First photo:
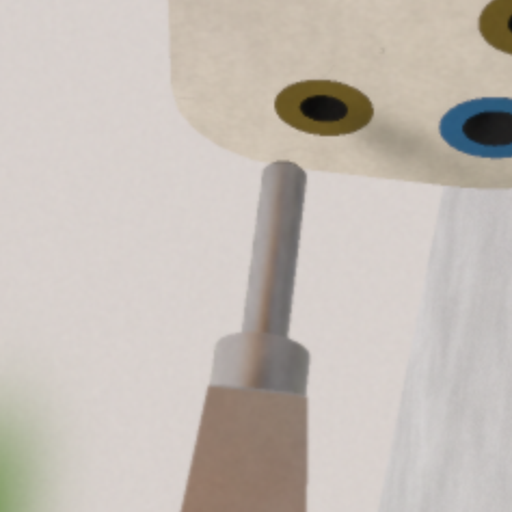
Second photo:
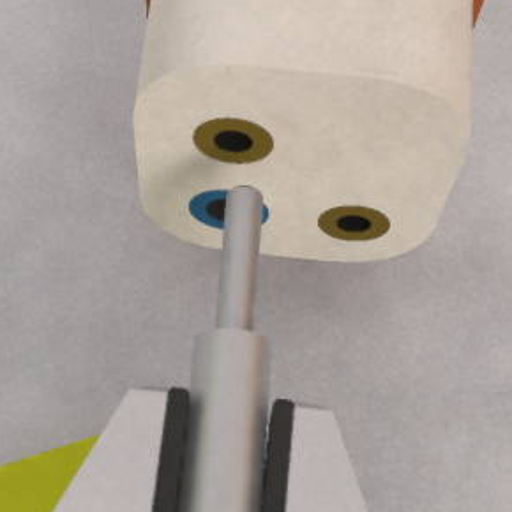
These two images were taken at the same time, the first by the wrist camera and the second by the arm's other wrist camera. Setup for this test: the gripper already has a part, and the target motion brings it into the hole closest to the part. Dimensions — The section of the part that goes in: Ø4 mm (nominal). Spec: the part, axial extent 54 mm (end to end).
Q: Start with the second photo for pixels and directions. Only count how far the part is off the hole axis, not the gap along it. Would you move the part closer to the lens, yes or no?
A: No
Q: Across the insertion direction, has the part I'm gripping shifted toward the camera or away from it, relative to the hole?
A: It has shifted toward the camera.
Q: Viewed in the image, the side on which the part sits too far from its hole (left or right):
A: Right
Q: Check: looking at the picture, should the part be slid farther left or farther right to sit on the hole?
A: Farther left
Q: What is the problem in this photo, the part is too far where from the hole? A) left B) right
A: B
